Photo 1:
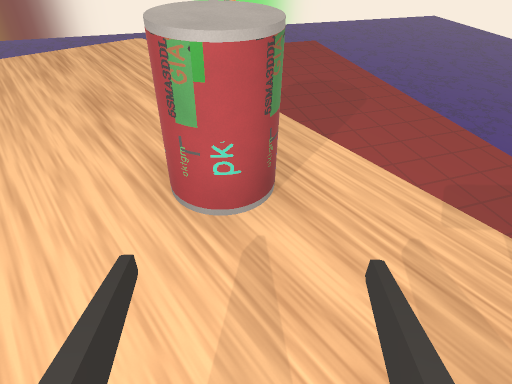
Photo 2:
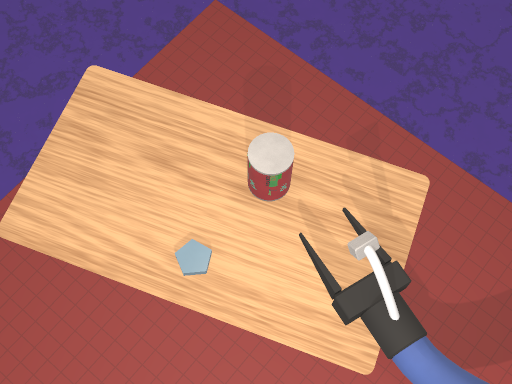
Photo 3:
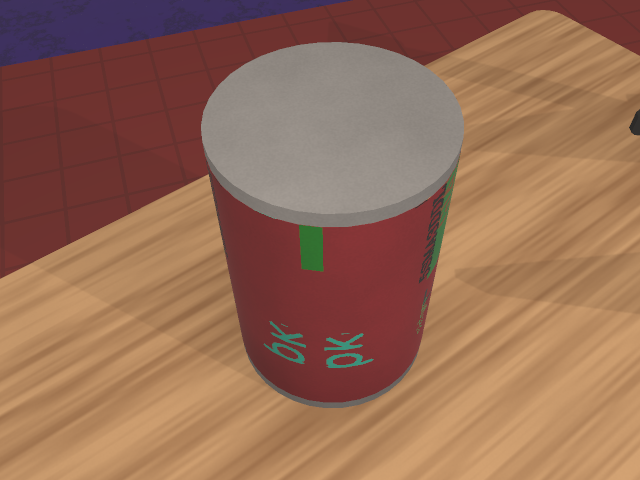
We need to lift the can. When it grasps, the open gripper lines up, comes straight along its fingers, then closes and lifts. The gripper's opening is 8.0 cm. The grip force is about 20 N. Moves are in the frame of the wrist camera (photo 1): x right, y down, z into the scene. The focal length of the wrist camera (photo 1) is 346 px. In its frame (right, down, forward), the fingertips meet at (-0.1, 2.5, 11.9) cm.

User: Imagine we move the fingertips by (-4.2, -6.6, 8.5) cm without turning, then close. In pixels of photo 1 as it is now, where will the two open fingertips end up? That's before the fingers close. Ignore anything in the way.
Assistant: (114, 120) and (250, 123)

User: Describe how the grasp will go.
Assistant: A finger hits the can on the way in.

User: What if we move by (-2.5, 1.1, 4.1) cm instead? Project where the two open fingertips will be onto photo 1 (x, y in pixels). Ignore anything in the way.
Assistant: (113, 267) and (286, 271)

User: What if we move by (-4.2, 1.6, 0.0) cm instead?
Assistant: (14, 307) and (246, 312)

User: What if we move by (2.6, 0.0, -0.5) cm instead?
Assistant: (209, 265) and (451, 270)

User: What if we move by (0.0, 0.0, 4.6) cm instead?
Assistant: (170, 242) and (337, 246)
